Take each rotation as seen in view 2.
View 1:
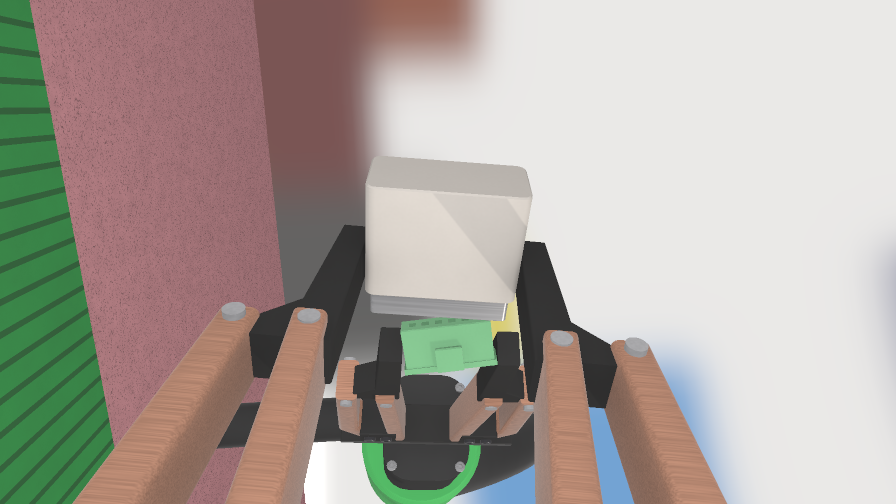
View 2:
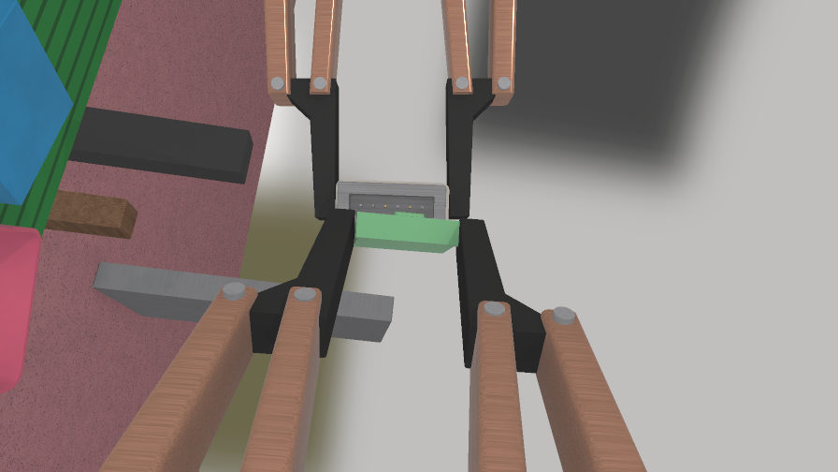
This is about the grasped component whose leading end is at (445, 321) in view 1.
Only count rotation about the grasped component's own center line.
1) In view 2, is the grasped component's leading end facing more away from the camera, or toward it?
Away

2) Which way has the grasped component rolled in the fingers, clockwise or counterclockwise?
Counterclockwise
